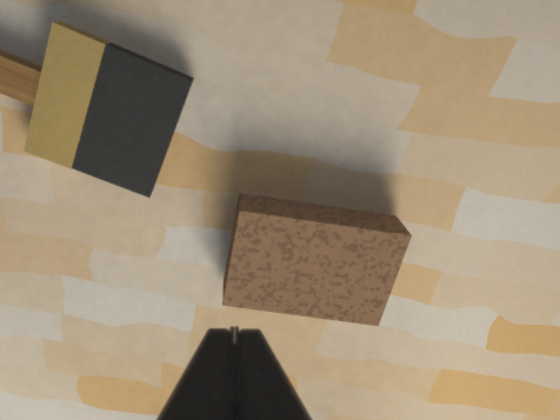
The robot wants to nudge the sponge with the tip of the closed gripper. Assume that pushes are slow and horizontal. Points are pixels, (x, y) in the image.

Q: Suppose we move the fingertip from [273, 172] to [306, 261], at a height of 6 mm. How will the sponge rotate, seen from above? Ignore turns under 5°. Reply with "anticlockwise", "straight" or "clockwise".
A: anticlockwise
